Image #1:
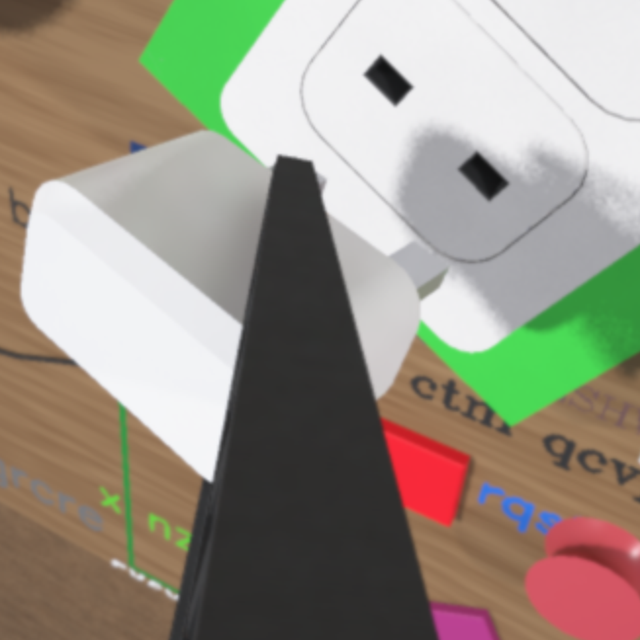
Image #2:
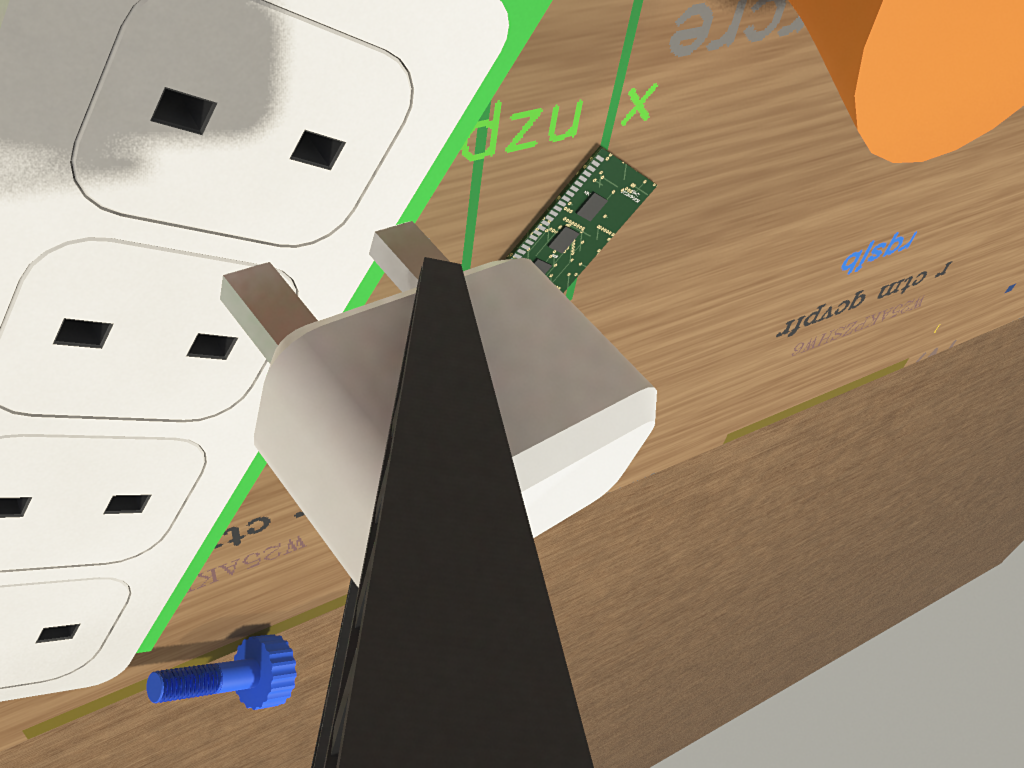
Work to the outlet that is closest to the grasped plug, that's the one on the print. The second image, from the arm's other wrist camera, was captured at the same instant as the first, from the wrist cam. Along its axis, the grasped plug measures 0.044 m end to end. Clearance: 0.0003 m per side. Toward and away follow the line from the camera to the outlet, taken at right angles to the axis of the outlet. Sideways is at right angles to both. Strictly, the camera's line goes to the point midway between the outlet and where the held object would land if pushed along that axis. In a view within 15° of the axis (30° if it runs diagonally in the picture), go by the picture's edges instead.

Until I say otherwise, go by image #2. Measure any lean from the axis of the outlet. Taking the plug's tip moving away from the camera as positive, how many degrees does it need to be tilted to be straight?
10°

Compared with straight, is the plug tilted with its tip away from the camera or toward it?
It's tilted with its tip toward the camera.

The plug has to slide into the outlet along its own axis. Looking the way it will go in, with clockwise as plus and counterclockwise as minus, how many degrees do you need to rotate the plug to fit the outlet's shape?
+21°

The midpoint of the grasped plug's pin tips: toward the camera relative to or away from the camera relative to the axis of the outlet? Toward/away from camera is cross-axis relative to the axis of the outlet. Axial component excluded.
toward

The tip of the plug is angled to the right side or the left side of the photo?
It is angled to the left side.

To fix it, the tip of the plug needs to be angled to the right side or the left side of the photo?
It needs to be angled to the right side.
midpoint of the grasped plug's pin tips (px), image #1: x=367, y=219
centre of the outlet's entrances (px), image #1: x=435, y=128
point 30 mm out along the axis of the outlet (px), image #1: x=352, y=214
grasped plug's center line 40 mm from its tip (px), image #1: x=156, y=332
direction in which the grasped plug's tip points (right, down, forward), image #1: [0.58, -0.36, 0.73]
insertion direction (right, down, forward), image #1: [0.45, -0.52, 0.73]
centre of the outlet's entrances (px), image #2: x=255, y=132
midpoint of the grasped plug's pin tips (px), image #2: x=319, y=255
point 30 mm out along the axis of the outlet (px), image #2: x=337, y=261
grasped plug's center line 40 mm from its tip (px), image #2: x=514, y=484
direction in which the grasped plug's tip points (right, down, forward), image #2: [-0.62, -0.69, 0.36]
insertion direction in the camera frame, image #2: [-0.49, -0.69, 0.53]
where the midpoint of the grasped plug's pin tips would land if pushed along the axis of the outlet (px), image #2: x=241, y=130
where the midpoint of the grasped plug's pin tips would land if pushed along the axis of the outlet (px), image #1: x=445, y=136

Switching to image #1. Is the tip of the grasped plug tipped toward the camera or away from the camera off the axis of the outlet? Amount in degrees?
away, 1 degree
